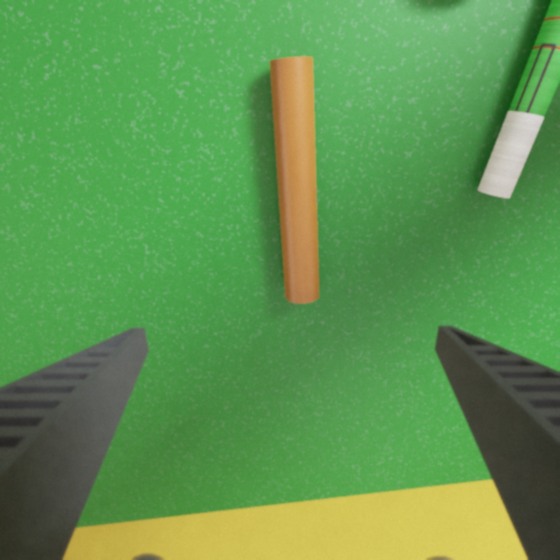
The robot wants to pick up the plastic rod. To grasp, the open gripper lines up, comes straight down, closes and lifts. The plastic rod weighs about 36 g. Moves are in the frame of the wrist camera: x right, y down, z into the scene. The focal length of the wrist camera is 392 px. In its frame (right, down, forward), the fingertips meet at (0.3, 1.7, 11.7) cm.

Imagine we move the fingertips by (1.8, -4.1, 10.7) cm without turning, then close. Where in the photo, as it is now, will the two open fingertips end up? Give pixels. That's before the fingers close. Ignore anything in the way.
(240, 239) and (392, 237)

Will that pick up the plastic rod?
Yes.

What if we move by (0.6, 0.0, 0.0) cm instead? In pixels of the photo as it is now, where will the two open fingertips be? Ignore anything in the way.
(166, 340) and (456, 338)

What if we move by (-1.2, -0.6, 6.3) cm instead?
(166, 305) and (353, 303)

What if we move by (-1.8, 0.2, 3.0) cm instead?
(126, 332) and (356, 330)

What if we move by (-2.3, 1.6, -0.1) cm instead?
(68, 393) and (358, 393)
